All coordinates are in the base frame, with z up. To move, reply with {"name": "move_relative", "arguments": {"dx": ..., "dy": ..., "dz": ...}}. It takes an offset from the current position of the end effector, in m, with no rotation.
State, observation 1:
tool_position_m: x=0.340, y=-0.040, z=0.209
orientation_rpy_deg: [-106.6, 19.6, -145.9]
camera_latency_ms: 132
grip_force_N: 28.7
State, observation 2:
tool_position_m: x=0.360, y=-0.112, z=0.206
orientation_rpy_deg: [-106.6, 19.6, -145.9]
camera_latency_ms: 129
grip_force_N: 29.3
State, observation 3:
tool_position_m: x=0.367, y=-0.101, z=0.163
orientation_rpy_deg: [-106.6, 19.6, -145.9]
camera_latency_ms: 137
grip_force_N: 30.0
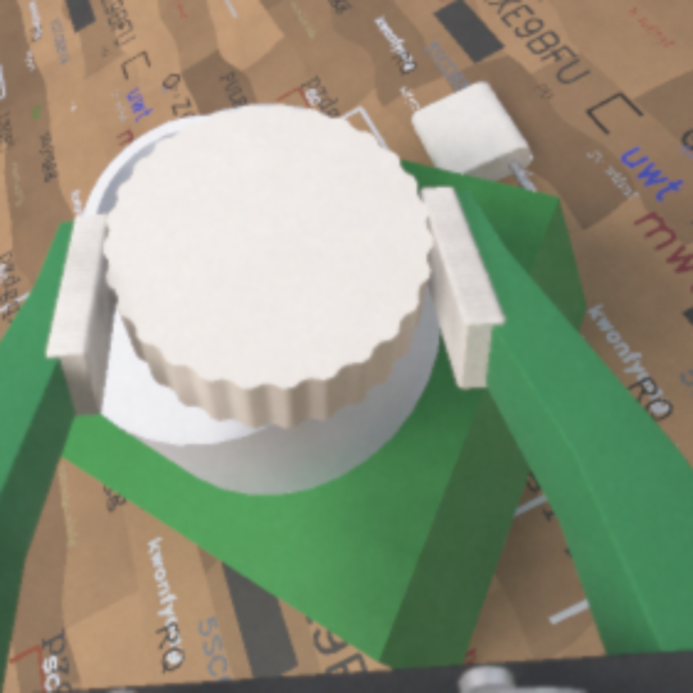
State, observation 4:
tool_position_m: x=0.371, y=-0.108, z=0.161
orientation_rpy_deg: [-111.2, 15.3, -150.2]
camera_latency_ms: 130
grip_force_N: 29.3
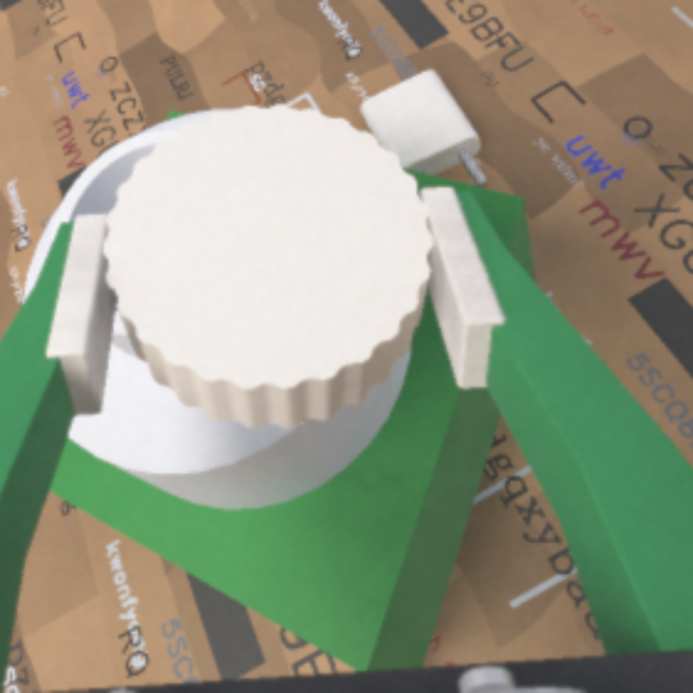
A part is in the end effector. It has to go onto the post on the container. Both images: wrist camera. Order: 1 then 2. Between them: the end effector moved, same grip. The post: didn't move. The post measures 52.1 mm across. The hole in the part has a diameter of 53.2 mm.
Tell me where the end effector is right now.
x=0.371, y=-0.108, z=0.161
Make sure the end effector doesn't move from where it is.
{"name": "move_relative", "arguments": {"dx": 0.000, "dy": 0.000, "dz": 0.000}}
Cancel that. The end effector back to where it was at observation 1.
{"name": "move_relative", "arguments": {"dx": -0.031, "dy": 0.068, "dz": 0.048}}
